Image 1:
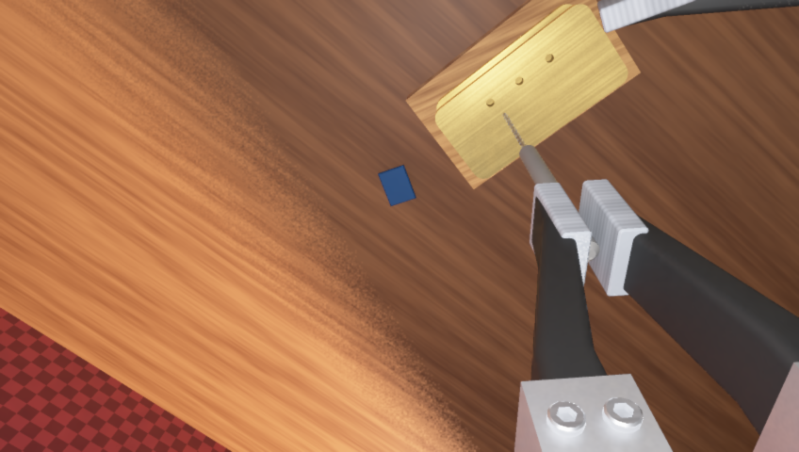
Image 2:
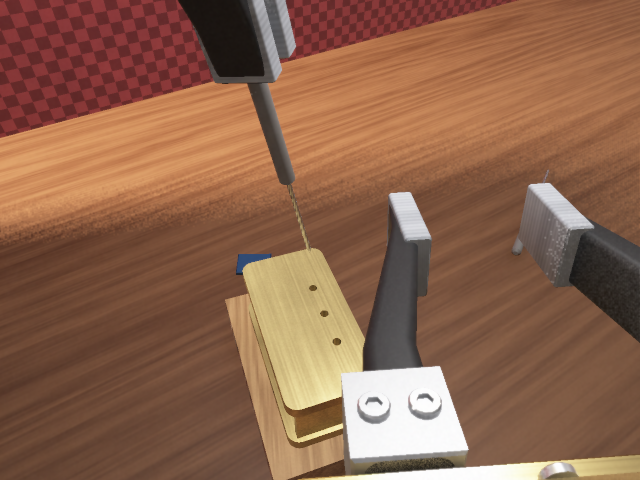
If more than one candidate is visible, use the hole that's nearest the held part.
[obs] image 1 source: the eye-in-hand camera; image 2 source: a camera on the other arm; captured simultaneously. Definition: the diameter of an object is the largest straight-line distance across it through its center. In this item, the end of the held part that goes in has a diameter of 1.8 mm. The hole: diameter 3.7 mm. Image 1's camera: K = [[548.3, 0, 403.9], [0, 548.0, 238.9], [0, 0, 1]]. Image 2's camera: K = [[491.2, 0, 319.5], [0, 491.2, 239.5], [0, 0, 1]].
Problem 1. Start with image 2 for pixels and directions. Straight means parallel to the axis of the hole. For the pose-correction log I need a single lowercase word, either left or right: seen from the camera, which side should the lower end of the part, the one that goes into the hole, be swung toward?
left
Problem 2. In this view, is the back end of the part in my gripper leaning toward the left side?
Yes
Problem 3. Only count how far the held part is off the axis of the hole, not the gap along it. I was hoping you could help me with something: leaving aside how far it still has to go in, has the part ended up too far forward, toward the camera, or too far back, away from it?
forward
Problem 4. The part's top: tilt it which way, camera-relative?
Away from the camera.
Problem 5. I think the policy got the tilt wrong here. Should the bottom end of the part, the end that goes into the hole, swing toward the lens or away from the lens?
toward
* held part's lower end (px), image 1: (503, 112)
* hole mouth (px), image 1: (490, 102)
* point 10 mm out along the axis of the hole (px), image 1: (491, 106)
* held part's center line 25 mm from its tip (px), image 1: (517, 135)
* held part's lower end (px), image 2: (310, 252)
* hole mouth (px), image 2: (313, 288)
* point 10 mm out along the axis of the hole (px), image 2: (312, 273)
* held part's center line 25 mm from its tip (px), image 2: (297, 211)
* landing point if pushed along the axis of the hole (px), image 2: (311, 293)
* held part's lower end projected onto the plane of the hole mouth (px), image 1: (498, 102)
